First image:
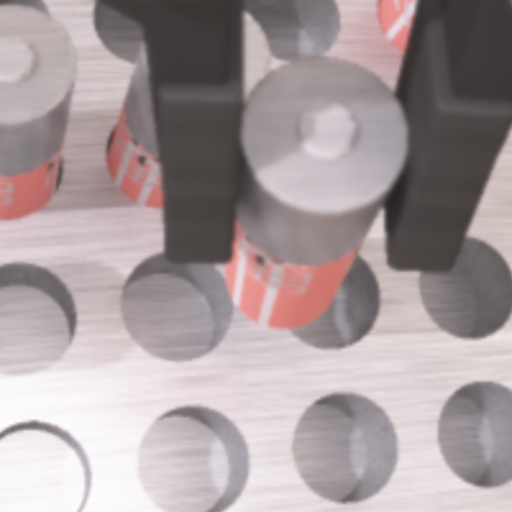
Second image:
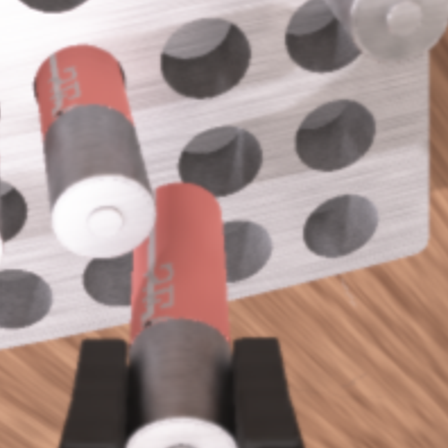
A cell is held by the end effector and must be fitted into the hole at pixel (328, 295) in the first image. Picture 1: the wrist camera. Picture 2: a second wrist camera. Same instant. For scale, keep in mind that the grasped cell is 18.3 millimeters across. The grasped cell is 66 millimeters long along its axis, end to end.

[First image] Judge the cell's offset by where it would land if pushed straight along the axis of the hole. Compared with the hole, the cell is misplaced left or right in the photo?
Left

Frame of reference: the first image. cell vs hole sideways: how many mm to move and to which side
12.7 mm, right

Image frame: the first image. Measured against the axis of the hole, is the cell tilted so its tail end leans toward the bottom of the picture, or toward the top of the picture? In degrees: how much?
Up, 1°

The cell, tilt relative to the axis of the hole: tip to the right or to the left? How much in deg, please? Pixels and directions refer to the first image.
Right, 10°

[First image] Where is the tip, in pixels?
(282, 274)

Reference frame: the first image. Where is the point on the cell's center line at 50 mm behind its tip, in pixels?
(312, 175)

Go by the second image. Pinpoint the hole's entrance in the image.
(220, 162)

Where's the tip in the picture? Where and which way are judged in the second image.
(178, 216)

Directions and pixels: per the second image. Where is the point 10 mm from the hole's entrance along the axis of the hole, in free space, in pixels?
(230, 188)

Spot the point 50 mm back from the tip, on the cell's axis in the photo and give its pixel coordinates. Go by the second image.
(180, 389)

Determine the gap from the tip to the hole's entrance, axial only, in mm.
16.9 mm

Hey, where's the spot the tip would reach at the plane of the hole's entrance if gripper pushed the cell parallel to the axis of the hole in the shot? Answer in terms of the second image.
(165, 171)

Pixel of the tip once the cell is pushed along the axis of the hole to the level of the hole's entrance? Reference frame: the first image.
(259, 294)

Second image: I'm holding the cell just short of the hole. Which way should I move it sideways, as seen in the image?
Right.

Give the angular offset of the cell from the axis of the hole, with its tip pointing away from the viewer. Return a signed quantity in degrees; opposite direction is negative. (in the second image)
3

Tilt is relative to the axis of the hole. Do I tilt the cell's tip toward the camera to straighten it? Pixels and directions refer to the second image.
Yes.
